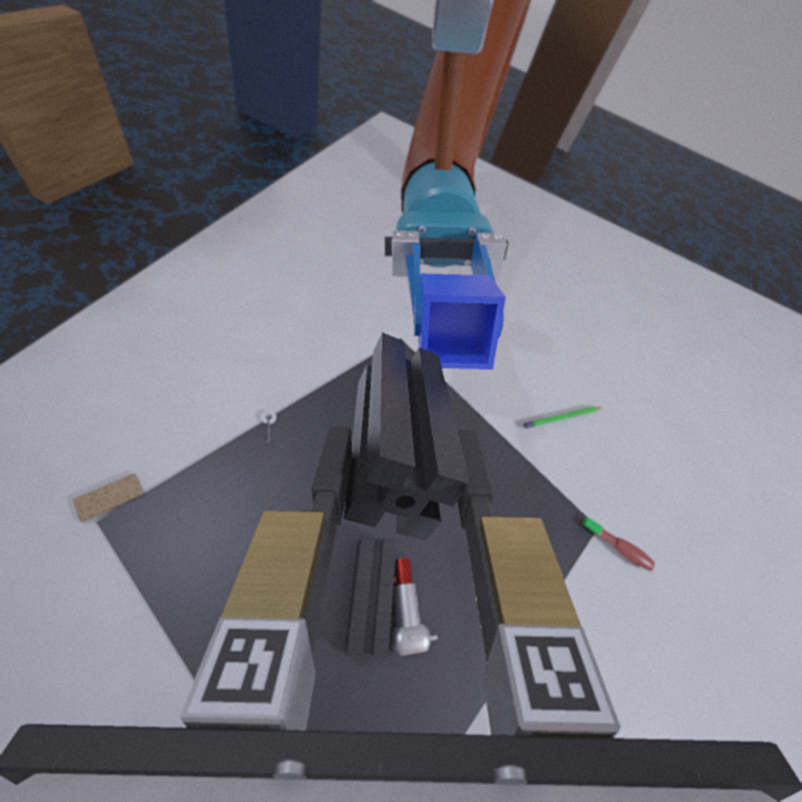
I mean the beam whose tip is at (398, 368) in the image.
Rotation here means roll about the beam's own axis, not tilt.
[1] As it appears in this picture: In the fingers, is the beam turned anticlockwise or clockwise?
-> Clockwise
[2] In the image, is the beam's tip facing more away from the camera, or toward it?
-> Away
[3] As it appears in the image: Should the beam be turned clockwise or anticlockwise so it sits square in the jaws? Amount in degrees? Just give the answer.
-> Anticlockwise, 23.2°
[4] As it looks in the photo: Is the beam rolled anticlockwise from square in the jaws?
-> No
